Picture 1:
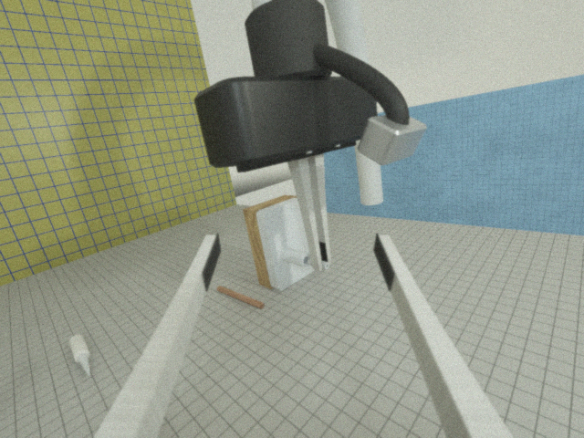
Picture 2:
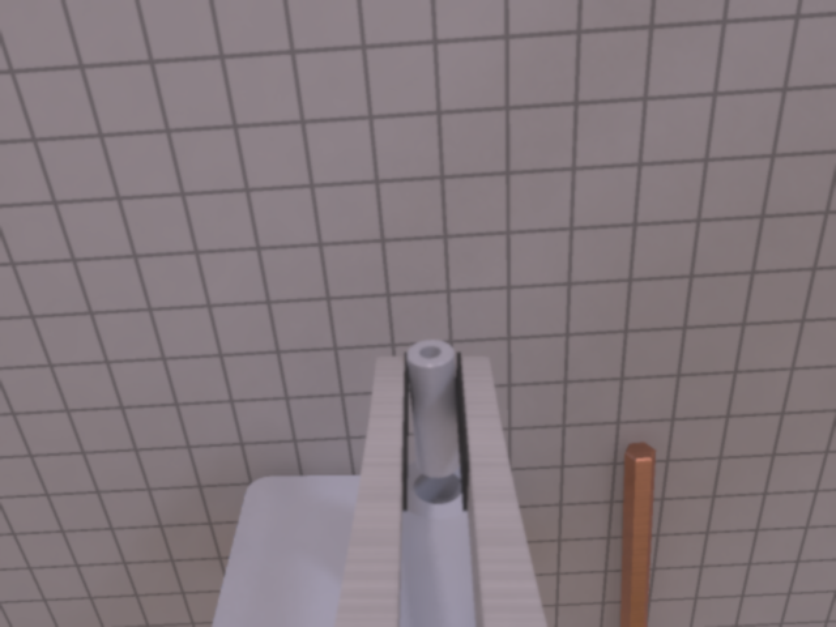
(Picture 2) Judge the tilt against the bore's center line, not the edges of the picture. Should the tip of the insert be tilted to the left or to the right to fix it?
The tip should be tilted to the left.
